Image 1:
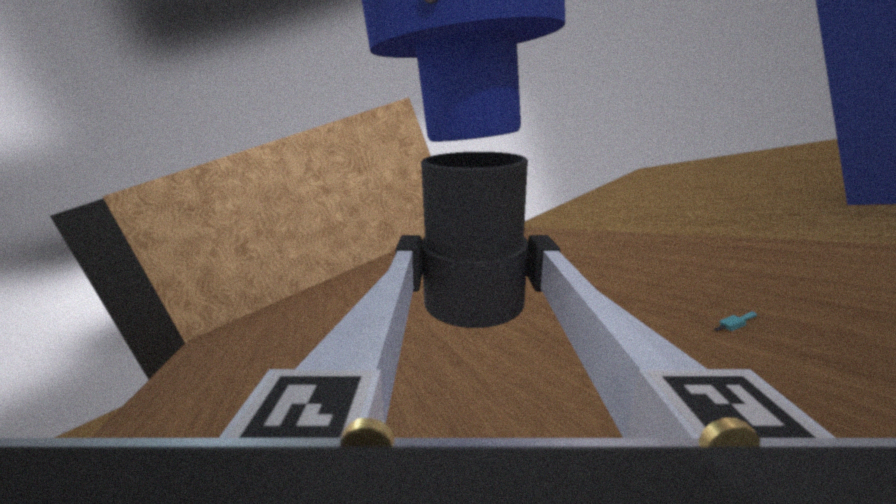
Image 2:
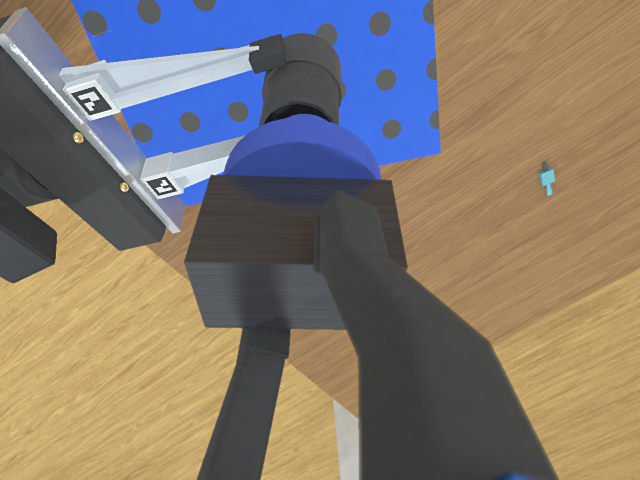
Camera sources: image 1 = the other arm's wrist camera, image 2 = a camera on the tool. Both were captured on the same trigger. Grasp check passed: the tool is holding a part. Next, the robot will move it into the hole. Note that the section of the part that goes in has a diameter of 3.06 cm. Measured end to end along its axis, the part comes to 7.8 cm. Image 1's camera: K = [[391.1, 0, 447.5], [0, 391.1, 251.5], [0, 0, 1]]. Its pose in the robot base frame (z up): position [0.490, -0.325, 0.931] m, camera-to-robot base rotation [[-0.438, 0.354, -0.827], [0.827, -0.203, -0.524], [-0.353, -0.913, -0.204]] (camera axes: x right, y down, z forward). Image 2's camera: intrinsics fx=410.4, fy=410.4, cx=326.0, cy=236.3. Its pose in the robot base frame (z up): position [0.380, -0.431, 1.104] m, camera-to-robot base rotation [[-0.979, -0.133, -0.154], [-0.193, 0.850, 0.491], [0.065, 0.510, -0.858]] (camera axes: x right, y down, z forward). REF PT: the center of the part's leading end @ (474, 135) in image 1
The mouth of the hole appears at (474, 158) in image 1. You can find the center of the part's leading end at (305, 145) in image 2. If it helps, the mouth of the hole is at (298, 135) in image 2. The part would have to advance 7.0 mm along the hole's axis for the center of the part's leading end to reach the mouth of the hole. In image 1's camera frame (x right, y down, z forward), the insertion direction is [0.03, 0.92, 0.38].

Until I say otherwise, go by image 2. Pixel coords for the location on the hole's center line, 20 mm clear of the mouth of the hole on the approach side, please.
(296, 167)
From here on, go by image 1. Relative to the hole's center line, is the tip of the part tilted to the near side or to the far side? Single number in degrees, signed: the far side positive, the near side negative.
-2.0
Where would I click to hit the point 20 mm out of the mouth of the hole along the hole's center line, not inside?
(474, 92)
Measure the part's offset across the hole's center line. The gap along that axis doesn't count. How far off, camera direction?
3.2 mm too far from the camera.
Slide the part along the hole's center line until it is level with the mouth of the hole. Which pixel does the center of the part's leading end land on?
(474, 157)
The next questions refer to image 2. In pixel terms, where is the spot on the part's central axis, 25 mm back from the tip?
(303, 183)
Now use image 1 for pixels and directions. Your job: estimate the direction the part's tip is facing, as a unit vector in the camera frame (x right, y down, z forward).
[0.12, 0.93, 0.34]
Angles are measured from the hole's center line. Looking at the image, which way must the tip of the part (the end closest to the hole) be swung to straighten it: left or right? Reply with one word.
left
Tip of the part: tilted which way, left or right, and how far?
5.4° to the right
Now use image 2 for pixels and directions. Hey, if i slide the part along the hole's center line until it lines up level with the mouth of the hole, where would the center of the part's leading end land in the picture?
(306, 134)
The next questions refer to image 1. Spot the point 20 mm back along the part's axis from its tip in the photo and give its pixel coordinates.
(468, 68)
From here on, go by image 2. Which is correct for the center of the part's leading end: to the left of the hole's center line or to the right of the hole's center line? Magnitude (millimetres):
right, 3.0 mm
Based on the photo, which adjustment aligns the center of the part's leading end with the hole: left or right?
left
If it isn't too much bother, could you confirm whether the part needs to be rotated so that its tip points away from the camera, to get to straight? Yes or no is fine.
No
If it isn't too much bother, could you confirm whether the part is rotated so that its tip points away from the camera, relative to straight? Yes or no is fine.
Yes
